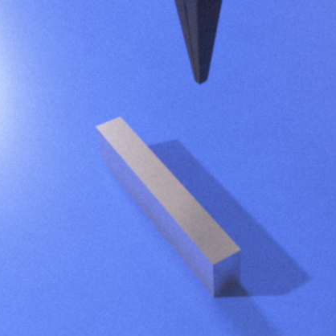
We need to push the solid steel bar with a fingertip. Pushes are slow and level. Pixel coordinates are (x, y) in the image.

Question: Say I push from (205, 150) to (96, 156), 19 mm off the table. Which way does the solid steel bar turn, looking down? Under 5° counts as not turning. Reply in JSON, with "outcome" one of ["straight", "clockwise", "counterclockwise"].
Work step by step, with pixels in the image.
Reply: In the image, it goes mostly left.
The center of mass is at (163, 199). Projected to the push's height, it's at (162, 195).
The push's line passes above the center of mass.
Pushing left, above the center of mass, turns it counterclockwise.
Answer: {"outcome": "counterclockwise"}
